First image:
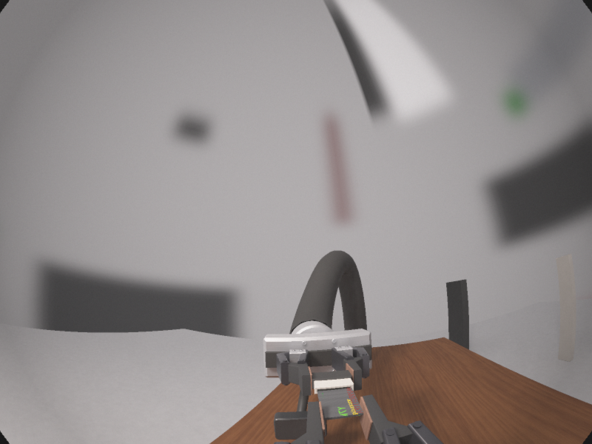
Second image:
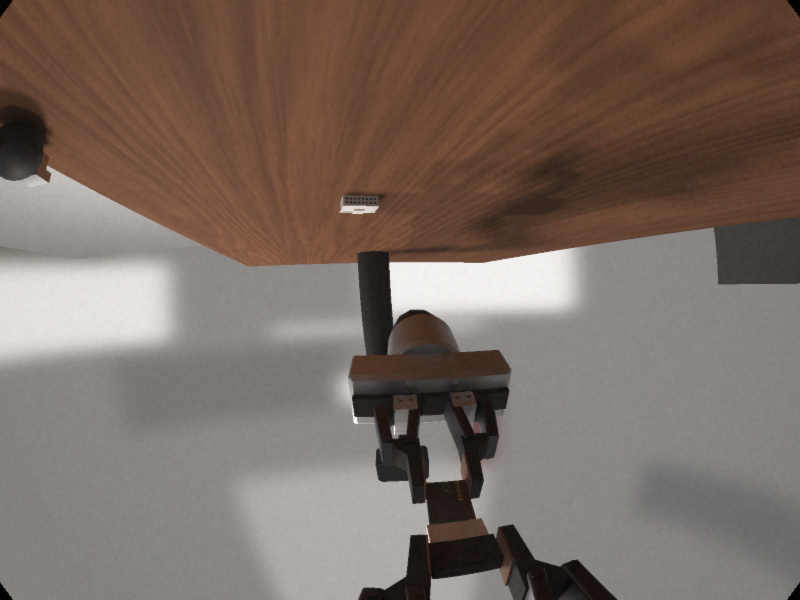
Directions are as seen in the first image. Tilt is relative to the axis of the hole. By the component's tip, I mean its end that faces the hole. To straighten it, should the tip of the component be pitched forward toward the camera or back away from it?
The tip should be pitched back away from the camera.
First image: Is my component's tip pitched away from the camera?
No.
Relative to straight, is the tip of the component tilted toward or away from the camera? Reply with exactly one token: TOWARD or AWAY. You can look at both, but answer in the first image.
TOWARD
